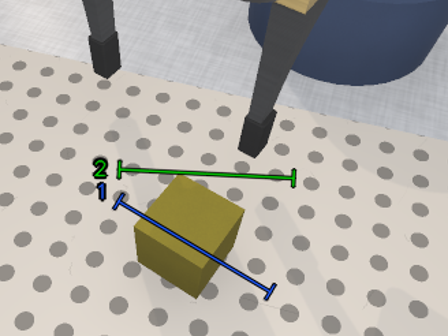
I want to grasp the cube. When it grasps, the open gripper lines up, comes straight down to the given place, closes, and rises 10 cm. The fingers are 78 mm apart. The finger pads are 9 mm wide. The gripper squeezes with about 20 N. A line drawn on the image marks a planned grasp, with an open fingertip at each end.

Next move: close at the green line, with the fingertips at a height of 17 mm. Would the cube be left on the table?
Yes.
